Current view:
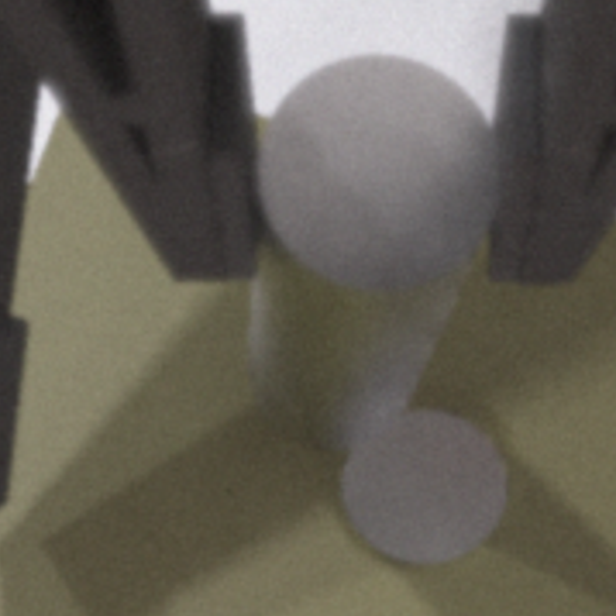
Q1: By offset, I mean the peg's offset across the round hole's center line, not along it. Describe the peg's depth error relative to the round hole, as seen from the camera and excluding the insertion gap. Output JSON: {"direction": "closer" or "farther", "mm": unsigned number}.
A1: {"direction": "farther", "mm": 10.0}
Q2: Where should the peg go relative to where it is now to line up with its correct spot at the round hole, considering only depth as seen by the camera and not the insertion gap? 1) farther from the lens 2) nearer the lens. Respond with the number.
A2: 2
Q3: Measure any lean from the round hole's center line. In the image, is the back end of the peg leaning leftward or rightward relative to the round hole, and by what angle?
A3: Rightward, 5°
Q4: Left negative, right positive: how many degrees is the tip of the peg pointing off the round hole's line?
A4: -5°
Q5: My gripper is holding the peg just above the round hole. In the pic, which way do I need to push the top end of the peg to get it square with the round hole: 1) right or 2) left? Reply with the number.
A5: 2
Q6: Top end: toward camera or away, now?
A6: toward
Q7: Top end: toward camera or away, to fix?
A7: away
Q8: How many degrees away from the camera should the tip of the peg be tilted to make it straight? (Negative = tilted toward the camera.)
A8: -8°
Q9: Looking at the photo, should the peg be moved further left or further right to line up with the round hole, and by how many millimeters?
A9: Further right, 10.0 mm
